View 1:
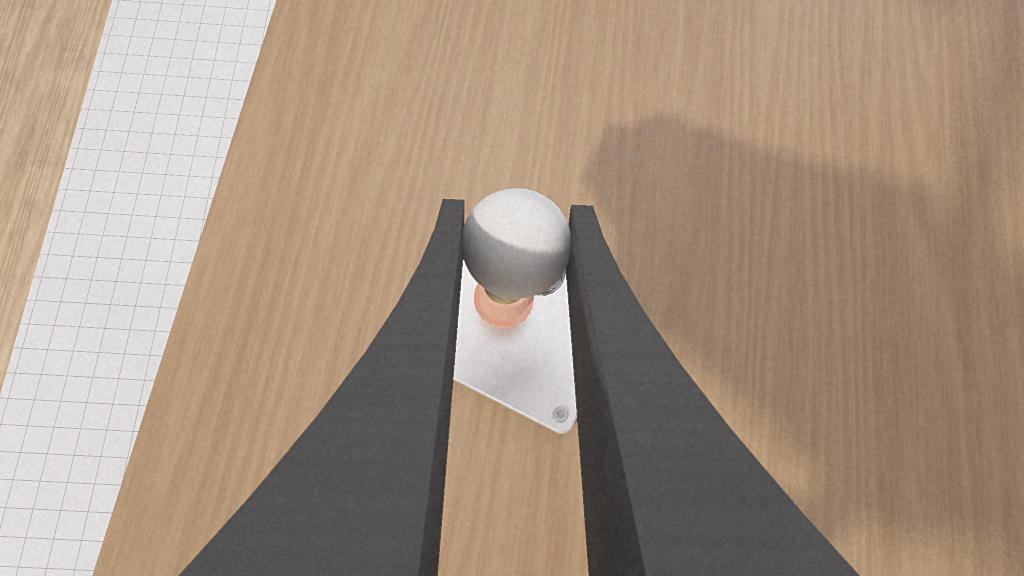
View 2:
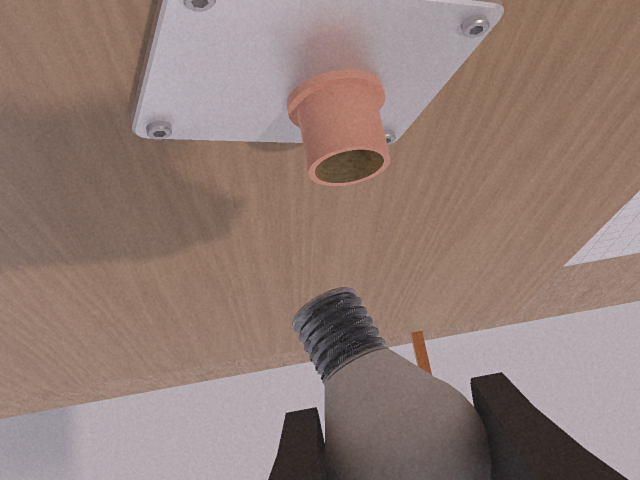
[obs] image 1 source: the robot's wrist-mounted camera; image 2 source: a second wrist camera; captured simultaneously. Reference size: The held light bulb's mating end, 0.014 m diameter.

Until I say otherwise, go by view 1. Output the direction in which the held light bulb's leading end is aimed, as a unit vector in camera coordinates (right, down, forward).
[0.27, 0.23, 0.94]
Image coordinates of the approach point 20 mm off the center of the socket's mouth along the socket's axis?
(507, 262)
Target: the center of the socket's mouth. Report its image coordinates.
(505, 283)
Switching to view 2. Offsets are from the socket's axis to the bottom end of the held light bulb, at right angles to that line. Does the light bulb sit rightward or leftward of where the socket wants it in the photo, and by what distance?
Leftward, 10.4 mm
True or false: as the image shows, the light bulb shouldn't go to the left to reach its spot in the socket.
True
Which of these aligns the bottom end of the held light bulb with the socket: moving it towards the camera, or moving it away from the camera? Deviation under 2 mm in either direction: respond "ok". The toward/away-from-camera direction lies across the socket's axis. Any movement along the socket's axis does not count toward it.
Away
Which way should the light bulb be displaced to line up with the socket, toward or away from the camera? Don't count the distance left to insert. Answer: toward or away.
away
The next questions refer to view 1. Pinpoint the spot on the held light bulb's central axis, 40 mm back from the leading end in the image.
(506, 233)
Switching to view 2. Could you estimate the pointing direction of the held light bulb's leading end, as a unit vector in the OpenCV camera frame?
[-0.46, -0.77, 0.44]
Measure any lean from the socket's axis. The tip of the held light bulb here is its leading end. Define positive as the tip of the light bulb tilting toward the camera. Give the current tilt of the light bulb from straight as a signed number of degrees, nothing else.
-6
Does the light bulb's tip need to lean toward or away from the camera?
It needs to lean toward the camera.
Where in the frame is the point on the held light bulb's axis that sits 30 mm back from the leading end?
(404, 451)
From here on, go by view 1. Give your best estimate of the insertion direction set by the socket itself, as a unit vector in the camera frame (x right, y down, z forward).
[-0.05, 0.33, 0.94]
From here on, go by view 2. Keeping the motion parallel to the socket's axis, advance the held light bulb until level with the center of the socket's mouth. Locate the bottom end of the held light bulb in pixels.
(297, 160)
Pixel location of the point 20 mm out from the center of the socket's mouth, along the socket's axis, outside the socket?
(367, 254)
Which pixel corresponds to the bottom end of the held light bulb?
(323, 307)
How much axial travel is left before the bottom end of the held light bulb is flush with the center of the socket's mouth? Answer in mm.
31.3 mm
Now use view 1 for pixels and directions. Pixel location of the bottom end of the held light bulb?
(543, 273)
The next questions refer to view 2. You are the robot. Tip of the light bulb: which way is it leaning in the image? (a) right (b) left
b
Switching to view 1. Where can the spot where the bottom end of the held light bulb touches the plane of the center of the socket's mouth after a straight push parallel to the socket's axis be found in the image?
(535, 305)
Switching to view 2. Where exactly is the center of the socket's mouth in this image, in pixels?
(349, 167)
